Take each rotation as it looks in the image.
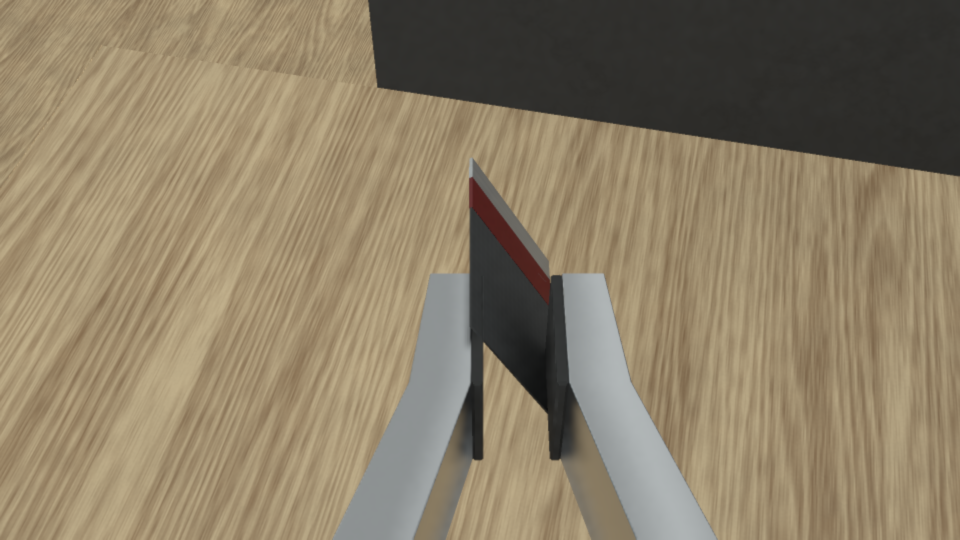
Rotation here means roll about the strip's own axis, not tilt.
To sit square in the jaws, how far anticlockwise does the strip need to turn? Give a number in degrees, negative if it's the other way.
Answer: -28
